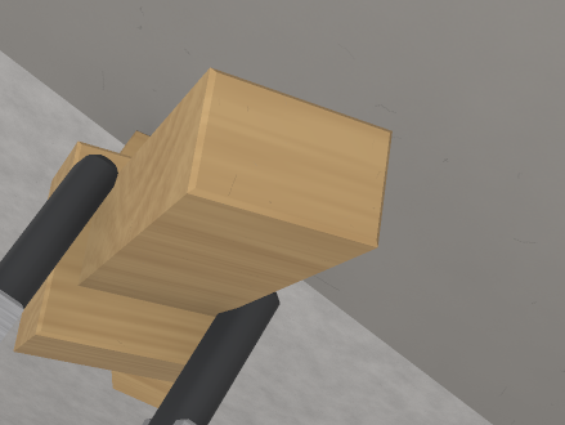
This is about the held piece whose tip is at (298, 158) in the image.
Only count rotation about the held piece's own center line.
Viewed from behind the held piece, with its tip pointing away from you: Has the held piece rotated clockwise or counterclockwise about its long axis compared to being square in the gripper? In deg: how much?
clockwise, 22.4°
